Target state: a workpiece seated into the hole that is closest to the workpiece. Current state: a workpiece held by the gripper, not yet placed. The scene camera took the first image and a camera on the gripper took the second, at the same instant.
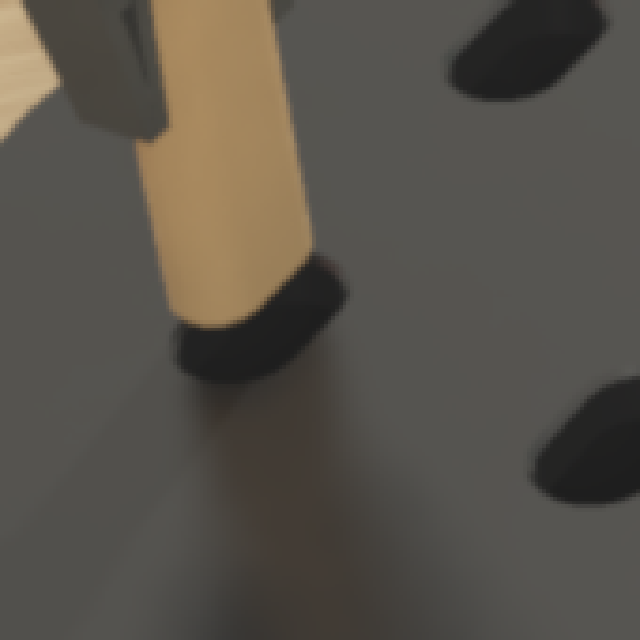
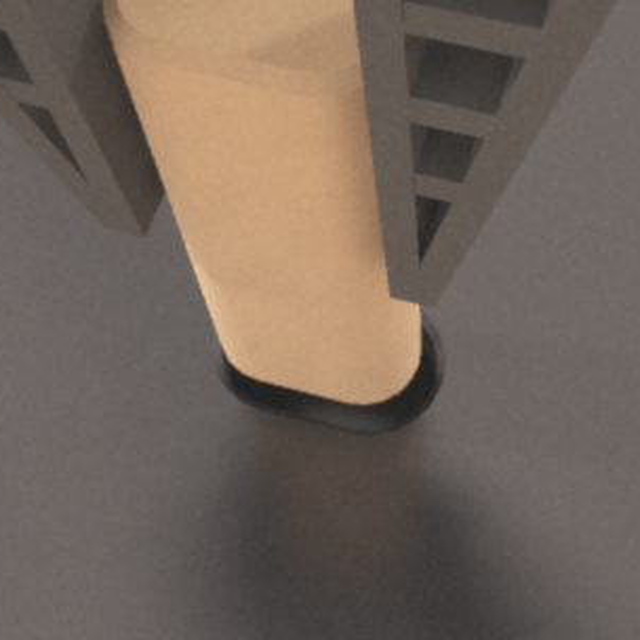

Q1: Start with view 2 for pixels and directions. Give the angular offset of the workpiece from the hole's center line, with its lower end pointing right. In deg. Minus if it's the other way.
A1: 0

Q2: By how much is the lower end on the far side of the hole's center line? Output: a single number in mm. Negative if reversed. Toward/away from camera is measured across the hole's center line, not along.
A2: -1.4

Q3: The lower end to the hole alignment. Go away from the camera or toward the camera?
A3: Away

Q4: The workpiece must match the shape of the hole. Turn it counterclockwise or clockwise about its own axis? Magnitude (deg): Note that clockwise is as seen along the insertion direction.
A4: 0°

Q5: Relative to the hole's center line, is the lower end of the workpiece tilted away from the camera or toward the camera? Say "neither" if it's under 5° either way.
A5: neither
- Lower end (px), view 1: [242, 277]
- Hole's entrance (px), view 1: [260, 316]
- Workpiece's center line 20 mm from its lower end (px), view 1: [216, 149]
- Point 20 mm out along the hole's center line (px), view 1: [235, 190]
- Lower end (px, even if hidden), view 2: [321, 343]
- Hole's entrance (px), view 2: [328, 351]
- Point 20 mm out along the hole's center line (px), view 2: [314, 273]
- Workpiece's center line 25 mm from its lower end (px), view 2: [300, 236]
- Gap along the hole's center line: 5.8 mm
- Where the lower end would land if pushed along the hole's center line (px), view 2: [325, 363]
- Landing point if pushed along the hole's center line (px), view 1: [249, 313]

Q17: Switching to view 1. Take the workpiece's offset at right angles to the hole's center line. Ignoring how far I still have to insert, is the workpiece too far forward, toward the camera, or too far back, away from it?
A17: It's too far back.
